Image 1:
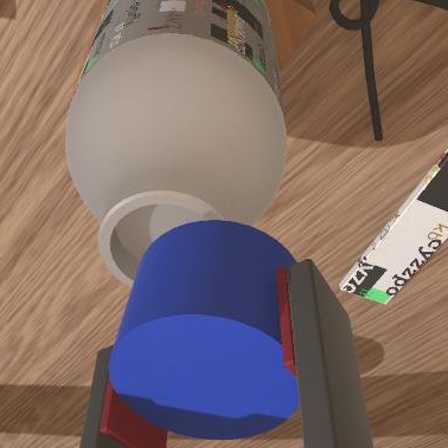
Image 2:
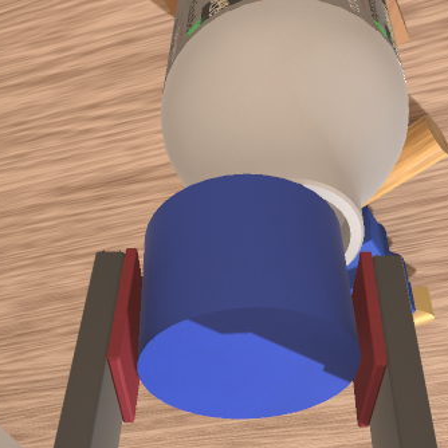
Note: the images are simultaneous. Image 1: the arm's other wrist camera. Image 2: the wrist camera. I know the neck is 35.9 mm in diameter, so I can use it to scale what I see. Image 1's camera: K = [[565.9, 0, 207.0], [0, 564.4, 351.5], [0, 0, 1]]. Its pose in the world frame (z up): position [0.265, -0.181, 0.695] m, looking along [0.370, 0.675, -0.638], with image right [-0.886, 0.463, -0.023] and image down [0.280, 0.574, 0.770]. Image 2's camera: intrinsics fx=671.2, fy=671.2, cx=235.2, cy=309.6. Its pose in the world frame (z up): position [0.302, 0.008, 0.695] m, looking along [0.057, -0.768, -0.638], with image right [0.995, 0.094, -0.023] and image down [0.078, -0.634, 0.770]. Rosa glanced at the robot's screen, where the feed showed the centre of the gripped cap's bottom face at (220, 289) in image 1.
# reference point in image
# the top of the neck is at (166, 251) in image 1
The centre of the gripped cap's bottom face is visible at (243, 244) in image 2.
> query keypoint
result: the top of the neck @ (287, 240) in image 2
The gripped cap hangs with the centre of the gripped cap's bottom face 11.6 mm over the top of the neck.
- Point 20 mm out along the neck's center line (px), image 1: (160, 305)
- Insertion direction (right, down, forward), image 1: [0.02, -0.77, 0.64]
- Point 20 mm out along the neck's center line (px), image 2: (290, 304)
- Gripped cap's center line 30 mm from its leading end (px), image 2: (249, 366)
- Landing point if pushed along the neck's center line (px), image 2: (243, 208)
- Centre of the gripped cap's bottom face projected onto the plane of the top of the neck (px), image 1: (220, 259)
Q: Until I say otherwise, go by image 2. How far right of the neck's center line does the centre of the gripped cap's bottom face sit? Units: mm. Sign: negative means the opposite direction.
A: -10.1
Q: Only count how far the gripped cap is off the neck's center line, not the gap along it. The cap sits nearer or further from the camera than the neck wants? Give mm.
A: Nearer, 10.2 mm.
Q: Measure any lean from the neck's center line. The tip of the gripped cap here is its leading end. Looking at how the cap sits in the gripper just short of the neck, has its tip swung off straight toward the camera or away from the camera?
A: Its tip has swung 5° toward the camera.
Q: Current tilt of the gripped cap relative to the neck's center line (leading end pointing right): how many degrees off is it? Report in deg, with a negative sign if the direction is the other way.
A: -3
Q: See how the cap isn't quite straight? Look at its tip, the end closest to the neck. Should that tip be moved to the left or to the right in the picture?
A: Right
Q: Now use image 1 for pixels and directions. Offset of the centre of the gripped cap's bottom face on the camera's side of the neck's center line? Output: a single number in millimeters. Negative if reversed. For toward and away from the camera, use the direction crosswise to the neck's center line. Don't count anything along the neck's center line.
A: -1.6
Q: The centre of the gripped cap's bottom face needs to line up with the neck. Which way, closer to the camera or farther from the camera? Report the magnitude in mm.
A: Closer, 1.6 mm
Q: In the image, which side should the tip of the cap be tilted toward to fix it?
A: Left
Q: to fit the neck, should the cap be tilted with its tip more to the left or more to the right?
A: left
